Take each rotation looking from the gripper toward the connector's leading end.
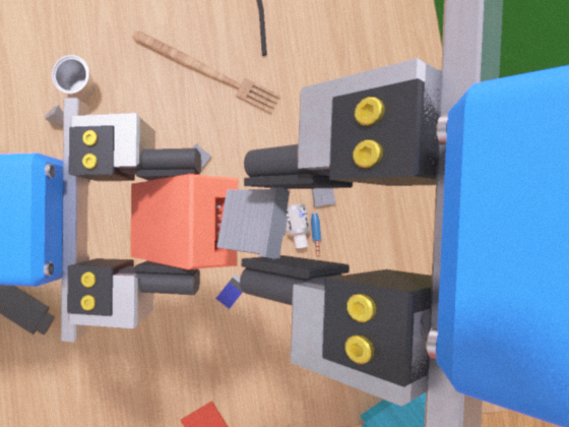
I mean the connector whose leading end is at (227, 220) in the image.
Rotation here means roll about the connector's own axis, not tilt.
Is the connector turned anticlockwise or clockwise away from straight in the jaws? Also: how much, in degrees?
clockwise, 11 degrees
